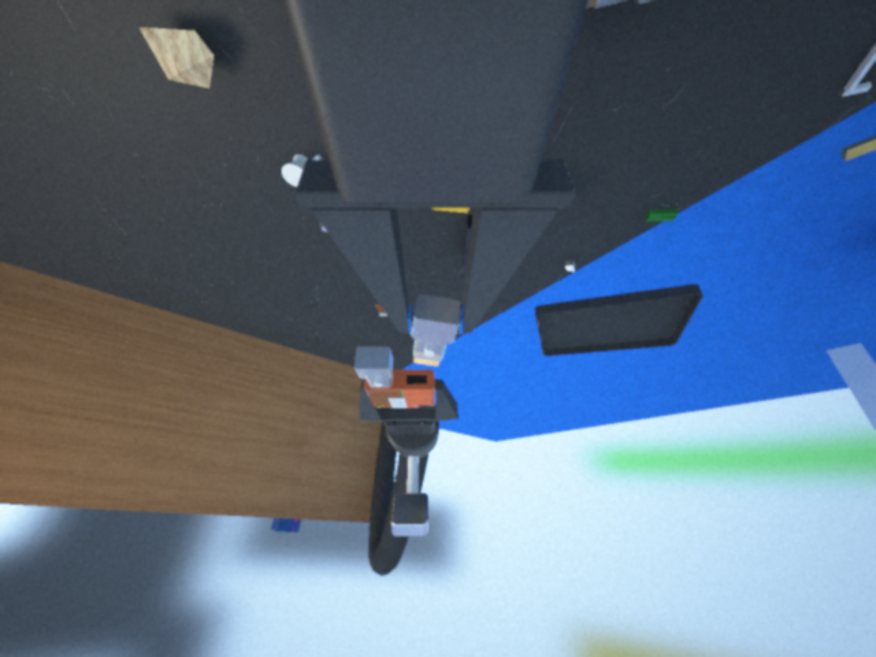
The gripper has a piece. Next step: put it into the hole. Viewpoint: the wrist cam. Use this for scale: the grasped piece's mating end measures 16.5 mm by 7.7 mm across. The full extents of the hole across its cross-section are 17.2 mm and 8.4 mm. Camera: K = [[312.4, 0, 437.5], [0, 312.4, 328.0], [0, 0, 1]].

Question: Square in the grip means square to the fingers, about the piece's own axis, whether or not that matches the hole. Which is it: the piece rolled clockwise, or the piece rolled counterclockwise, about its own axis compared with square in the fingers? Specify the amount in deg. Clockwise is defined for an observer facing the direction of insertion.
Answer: 6° clockwise
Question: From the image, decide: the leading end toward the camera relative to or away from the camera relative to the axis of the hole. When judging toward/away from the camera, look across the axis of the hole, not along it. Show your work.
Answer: Leading end at (426, 359), hole at (416, 379)
Gap along the axis ≈ 53.6 mm
Pushed straight in, it lands at (428, 386)
Its miss has a component of 8.7 px toward the camera
Scale that way ≈ 1.15 px/mm
Offset = 8.7 / 1.15 = 7.6 mm
Answer: toward
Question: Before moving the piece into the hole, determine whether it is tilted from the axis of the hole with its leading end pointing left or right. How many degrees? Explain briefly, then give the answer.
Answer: Leading end at (426, 359)
50 mm back along its center line: (436, 314)
If it were straight, that would be at (423, 321)
The difference has a component of 13.9 px right
At about 1.85 px/mm, that's 13.9 / 1.85 = 7.5 mm
Its back end leans asin(7.5 / 50) = 9° that way, so its leading end points left
Answer: 9° left
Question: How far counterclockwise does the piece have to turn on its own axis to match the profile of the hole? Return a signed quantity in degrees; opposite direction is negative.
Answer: 6
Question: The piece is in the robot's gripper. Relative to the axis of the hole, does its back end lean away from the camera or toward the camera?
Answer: away
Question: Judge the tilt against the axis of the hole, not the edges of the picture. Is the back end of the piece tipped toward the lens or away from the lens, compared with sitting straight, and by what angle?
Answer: Away from the lens, 4°
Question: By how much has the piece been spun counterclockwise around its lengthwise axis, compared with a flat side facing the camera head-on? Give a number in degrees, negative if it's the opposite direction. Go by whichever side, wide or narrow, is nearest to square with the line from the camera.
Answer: 5
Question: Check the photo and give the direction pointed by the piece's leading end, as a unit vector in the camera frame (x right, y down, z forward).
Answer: [-0.14, 0.57, 0.81]
